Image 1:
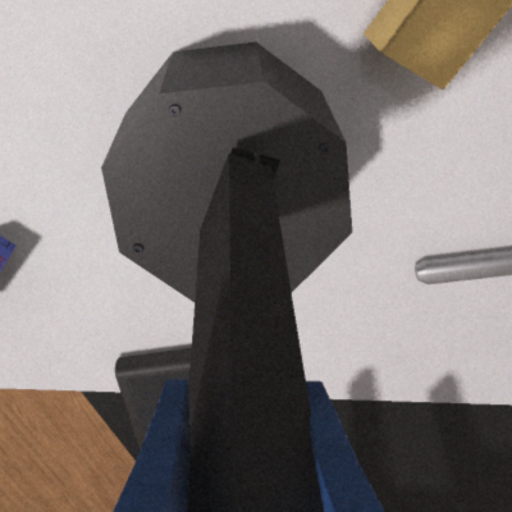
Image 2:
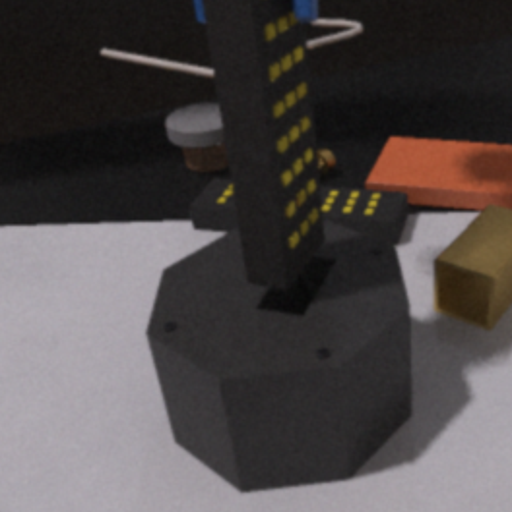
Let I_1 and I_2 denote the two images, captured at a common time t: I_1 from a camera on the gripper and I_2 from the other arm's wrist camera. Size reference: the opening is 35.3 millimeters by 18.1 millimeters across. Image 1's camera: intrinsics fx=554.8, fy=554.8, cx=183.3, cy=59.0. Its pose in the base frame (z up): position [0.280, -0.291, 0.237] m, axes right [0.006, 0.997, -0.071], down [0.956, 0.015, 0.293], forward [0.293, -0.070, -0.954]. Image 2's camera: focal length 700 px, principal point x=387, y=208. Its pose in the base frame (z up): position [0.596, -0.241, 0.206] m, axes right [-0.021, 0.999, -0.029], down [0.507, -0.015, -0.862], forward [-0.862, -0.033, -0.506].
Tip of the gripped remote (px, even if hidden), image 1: x=234, y=196
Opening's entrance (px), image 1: x=243, y=194
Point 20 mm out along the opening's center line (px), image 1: x=245, y=225
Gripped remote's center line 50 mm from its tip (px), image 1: x=237, y=293
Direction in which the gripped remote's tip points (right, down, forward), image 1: [0.07, -0.29, 0.95]
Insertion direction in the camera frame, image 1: [0.07, -0.29, 0.95]
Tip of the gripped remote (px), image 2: x=288, y=264
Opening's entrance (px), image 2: x=298, y=282
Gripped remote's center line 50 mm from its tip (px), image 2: x=272, y=139
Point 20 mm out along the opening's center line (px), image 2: x=292, y=237
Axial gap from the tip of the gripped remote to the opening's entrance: 6 mm
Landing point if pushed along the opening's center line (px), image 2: x=290, y=278
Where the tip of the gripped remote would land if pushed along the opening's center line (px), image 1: x=234, y=187
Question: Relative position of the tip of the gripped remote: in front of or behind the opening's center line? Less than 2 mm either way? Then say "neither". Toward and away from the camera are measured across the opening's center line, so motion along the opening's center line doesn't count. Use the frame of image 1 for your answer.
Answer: In front
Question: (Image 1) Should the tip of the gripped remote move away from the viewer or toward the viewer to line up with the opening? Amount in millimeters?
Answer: Away, 3 mm
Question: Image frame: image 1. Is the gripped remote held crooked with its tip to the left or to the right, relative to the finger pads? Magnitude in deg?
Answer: 0.0°
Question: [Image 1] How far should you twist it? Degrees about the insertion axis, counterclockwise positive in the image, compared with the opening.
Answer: +3.3
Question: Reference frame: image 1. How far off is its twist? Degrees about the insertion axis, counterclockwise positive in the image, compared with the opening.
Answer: -3.3
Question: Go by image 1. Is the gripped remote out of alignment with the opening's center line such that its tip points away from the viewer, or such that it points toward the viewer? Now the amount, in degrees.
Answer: 0.0°
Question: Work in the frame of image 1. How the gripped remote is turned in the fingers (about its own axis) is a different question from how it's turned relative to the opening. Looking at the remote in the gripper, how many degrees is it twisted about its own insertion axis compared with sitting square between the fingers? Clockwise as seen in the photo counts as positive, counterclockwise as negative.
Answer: 20.7°
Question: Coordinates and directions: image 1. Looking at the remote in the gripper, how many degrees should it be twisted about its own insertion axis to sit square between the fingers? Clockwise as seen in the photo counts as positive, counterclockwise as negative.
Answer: -20.7°
